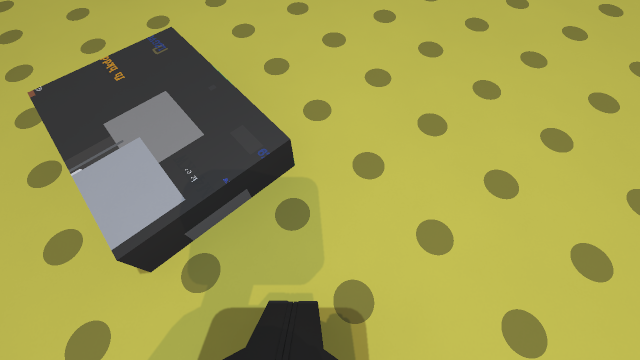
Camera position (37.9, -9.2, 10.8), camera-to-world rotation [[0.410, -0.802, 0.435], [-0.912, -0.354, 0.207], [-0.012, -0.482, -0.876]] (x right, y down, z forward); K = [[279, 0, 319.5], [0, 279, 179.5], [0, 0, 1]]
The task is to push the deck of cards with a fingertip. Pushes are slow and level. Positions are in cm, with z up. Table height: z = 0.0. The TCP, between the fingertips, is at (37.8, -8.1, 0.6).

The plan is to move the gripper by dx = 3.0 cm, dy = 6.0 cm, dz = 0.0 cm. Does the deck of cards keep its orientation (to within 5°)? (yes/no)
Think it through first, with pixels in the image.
The push goes from (293, 322) to (198, 181).
In the image, it goes mostly up.
The center of mass is at (162, 129). Projected to the push's height, it's at (167, 135).
The push's line passes through the center of mass.
Pushing up, through the center of mass, slides it with almost no turn.
Answer: yes
